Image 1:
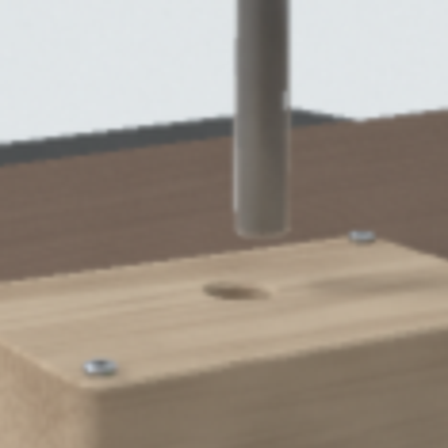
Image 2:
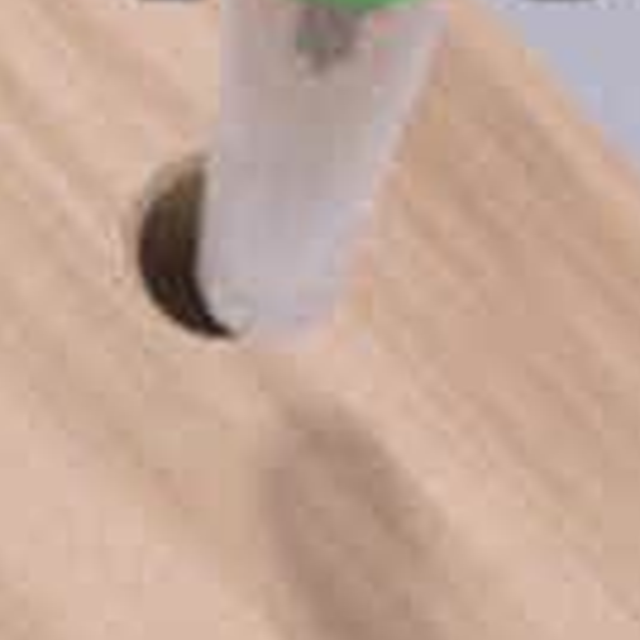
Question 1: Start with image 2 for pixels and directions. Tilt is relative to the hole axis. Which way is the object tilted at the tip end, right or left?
Right
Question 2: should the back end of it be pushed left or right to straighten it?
right
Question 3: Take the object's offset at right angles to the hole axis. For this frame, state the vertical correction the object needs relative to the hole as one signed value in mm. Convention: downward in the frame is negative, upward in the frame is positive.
+3.2 mm
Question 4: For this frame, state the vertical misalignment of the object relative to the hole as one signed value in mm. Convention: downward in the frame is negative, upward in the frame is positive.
-3.2 mm
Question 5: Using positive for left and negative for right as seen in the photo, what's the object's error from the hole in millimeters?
-2.5 mm
